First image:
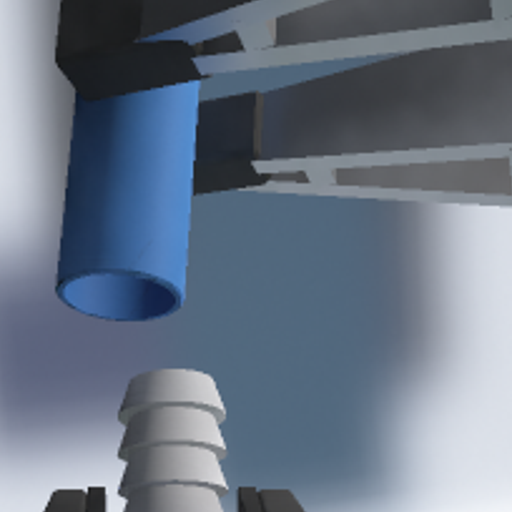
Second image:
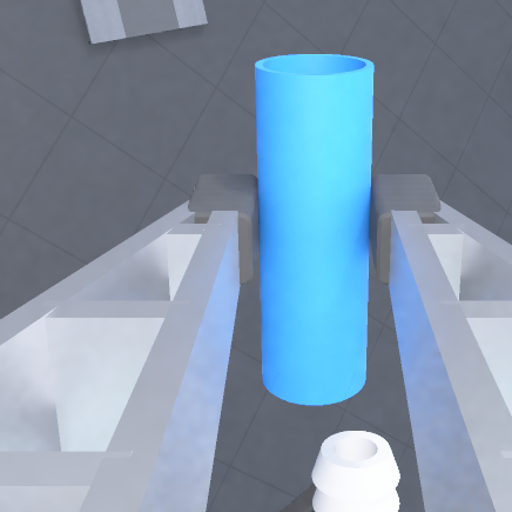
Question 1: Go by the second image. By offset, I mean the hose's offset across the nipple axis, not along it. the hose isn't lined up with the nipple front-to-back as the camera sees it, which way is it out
back, away from the camera

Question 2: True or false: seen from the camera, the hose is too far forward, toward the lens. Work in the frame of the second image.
False

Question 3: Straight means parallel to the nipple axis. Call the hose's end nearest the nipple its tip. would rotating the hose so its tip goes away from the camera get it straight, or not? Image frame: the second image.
no

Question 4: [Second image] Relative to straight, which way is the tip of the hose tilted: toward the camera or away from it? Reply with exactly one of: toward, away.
away

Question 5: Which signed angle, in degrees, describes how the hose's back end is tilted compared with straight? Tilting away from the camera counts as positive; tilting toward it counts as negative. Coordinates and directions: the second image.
-4°

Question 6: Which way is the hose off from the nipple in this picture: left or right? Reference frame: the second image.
left
